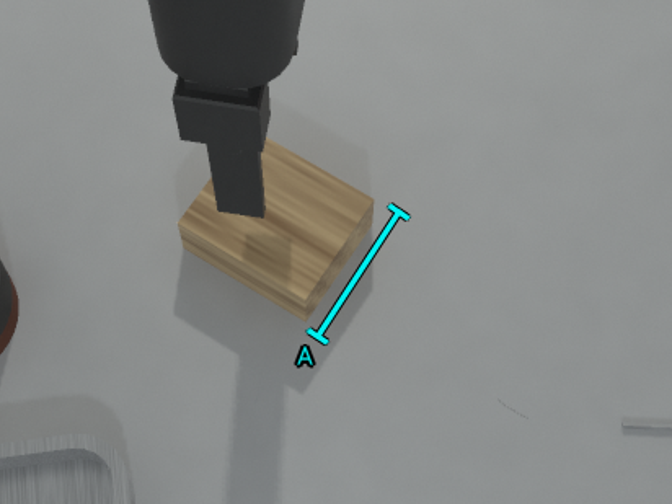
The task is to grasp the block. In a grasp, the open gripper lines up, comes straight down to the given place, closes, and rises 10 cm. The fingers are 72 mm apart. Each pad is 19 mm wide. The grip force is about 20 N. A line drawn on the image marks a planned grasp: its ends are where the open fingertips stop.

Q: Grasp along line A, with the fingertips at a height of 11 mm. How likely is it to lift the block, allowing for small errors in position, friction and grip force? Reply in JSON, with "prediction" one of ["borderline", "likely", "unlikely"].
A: {"prediction": "unlikely"}
